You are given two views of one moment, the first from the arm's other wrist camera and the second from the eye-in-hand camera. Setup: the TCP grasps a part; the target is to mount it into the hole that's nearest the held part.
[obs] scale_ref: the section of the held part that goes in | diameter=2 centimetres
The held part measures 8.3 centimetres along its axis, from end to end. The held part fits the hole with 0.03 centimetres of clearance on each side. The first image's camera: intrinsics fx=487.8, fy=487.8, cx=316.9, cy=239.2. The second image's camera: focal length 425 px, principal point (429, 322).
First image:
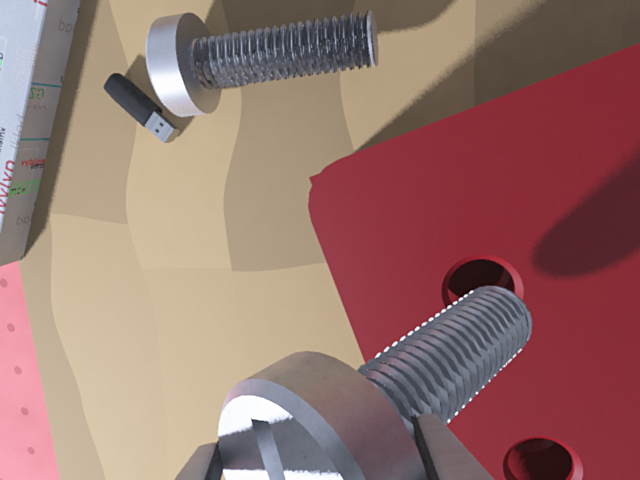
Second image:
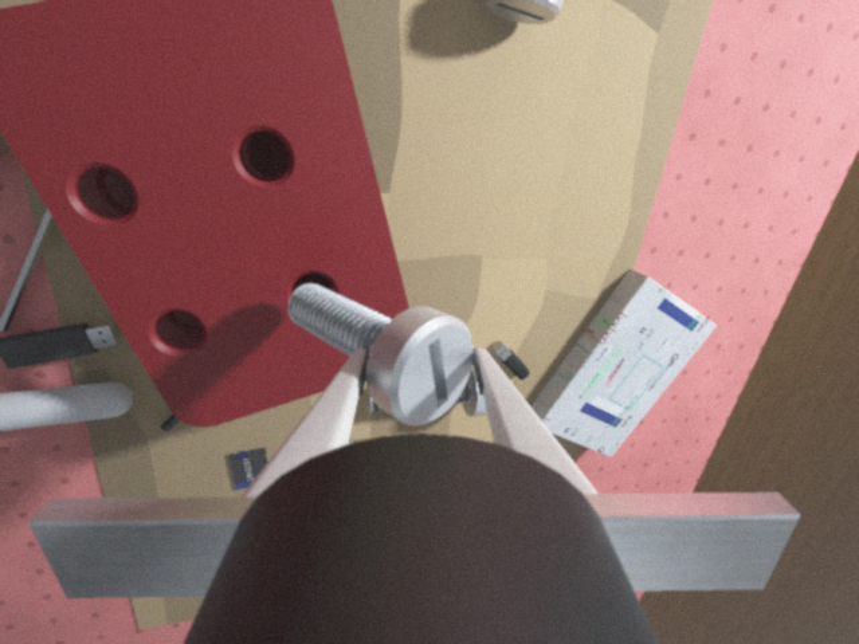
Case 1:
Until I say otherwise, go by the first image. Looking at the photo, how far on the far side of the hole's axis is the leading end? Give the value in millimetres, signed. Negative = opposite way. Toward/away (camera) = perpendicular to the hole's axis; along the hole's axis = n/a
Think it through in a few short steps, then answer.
The first image: leading end at (497, 318), hole at (481, 292)
The second image: leading end at (307, 304), hole at (313, 294)
Let g be the gap along the axis, d the offset away from the first image's camera, and s the offset to the right in the first image
s ≈ 2.2 mm
In the first image it looks 7.9 mm out along the axis: 0.32 g + 0.95 d - 0.02 s = 7.9
In the second image it looks 4.3 mm out along the axis: 0.34 g - 0.91 d + 0.24 s = 4.3
Solving: g = 17.6 mm, d = 2.4 mm
Answer: 2.4
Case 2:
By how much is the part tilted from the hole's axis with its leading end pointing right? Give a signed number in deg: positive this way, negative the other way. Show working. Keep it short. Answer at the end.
Leading end at (497, 318)
50 mm back along its center line: (396, 400)
If it were straight, that would be at (531, 418)
The difference has a component of 126.9 px left
At about 5.2 px/mm, that's 126.9 / 5.2 = 24.4 mm
Its back end leans asin(24.4 / 50) = 29° that way, so its leading end points right
Answer: 29
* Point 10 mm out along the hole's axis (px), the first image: (484, 303)
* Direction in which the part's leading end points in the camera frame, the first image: [0.68, -0.23, 0.70]
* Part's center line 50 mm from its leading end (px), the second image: (376, 340)
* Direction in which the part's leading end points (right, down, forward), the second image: [-0.70, -0.30, 0.65]
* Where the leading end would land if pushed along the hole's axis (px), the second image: (307, 291)
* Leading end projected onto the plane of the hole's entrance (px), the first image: (491, 297)
